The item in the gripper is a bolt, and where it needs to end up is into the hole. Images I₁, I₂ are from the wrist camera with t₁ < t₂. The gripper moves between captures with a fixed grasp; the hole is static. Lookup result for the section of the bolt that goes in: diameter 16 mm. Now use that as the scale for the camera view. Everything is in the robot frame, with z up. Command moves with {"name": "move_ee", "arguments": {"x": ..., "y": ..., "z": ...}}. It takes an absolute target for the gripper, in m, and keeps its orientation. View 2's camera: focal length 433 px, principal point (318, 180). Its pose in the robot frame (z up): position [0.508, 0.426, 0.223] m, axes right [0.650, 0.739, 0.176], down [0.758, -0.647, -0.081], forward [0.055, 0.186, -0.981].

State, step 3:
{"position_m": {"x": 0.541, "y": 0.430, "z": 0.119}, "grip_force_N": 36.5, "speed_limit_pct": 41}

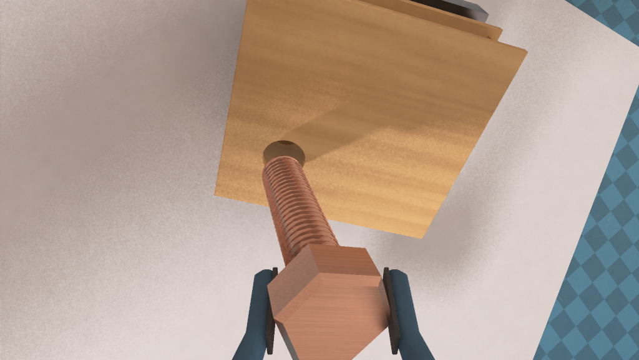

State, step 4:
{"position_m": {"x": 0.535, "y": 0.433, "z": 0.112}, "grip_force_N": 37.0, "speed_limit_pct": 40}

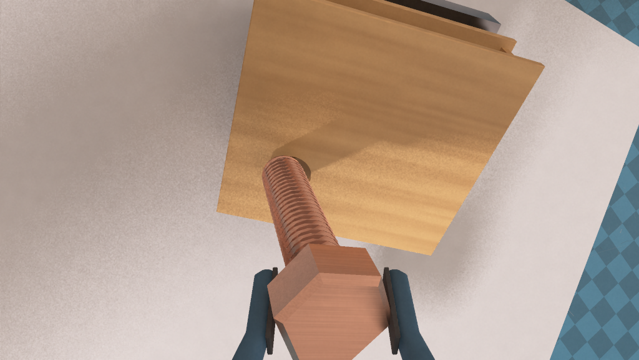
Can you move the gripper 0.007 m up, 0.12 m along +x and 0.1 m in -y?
{"name": "move_ee", "arguments": {"x": 0.655, "y": 0.333, "z": 0.119}}

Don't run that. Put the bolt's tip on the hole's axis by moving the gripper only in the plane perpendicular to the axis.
{"name": "move_ee", "arguments": {"x": 0.539, "y": 0.433, "z": 0.109}}

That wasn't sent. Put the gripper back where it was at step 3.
{"name": "move_ee", "arguments": {"x": 0.541, "y": 0.430, "z": 0.119}}

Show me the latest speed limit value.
40%
